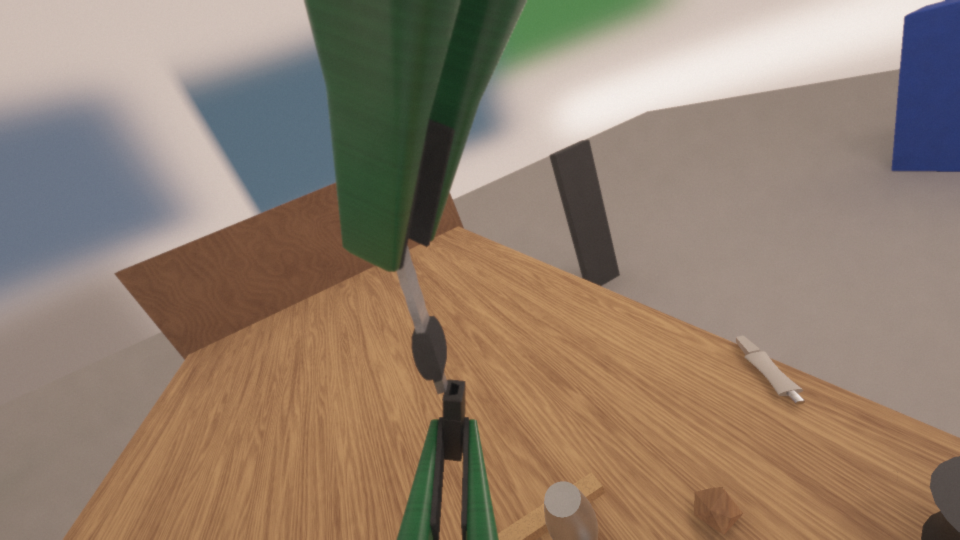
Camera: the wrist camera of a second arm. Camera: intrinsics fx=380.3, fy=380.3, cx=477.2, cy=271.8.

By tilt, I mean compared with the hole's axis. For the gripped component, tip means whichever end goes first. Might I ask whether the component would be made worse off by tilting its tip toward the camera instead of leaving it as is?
Yes
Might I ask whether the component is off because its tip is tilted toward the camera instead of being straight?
Yes
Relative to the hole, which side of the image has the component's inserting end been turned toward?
Right
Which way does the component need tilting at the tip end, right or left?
Left
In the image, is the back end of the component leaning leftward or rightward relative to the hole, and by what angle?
Leftward, 12°
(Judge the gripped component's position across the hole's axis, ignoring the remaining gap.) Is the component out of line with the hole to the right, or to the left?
left
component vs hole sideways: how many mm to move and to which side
3.2 mm, right
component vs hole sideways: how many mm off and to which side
3.2 mm, left
